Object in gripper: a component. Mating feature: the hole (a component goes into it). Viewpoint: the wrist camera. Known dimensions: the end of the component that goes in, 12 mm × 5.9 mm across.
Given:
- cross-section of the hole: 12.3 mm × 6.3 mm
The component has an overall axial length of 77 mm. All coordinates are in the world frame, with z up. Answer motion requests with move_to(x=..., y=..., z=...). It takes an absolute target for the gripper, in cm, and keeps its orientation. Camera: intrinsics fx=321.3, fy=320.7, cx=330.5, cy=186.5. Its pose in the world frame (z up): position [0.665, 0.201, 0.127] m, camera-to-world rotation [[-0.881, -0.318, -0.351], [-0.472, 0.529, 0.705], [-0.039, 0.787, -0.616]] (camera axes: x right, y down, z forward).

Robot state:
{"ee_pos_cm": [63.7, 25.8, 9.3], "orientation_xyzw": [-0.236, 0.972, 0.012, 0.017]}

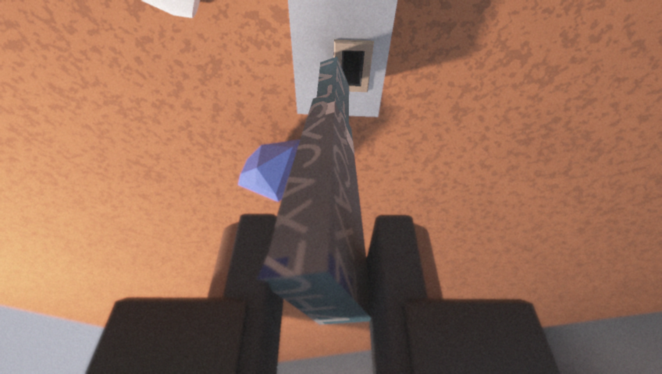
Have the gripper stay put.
move_to(x=63.7, y=25.8, z=9.3)
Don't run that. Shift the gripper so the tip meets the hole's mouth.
move_to(x=63.2, y=25.5, z=9.1)
